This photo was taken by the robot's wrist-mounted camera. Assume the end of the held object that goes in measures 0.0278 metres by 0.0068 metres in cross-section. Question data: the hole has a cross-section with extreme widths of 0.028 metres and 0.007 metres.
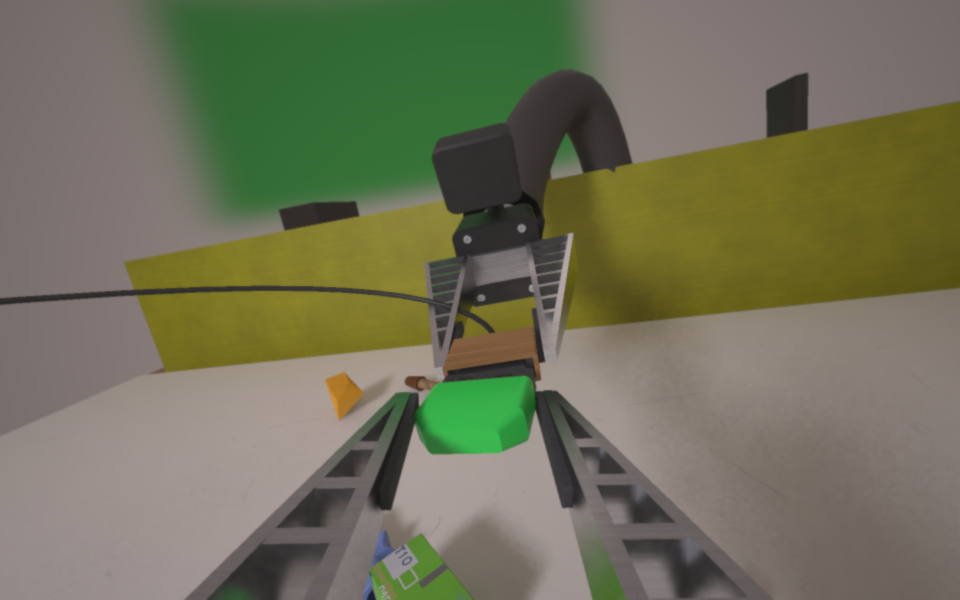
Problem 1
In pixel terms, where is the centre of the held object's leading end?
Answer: (490, 381)

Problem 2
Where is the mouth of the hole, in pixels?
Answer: (491, 373)

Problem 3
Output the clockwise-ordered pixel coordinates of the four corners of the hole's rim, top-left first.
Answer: (446, 370), (532, 357), (536, 377), (451, 389)

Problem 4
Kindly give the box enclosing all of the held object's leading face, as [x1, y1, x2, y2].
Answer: [446, 367, 536, 393]

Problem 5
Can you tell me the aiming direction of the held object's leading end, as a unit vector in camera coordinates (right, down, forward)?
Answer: [0.26, -0.30, 0.92]

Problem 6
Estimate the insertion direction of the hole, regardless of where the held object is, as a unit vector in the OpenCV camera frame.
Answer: [0.10, -0.27, 0.96]

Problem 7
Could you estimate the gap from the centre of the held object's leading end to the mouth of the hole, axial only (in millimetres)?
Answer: 4.8

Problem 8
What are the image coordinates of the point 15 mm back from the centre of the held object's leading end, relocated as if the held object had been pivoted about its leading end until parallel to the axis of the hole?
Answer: (486, 408)

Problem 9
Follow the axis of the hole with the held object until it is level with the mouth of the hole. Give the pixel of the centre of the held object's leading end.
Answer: (491, 373)

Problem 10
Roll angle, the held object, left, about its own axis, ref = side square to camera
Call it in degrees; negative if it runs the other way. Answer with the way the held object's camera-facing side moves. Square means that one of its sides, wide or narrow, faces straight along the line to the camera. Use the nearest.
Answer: 35

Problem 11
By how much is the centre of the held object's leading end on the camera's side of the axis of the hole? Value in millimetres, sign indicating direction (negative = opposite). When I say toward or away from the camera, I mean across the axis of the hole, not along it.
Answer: 0.0

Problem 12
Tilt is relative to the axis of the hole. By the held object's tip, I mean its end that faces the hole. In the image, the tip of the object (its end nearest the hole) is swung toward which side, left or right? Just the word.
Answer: right

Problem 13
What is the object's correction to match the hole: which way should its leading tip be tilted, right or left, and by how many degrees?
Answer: Left, 10 degrees

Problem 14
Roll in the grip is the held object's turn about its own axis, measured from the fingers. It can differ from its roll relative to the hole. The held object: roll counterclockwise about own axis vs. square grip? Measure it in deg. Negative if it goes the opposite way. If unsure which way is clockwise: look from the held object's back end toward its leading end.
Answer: 13

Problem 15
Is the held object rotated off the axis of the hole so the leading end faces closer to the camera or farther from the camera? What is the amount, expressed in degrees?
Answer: 3° closer

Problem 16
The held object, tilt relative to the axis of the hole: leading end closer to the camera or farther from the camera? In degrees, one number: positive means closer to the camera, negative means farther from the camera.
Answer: 3

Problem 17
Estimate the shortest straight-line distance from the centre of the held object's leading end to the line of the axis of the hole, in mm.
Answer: 0.0
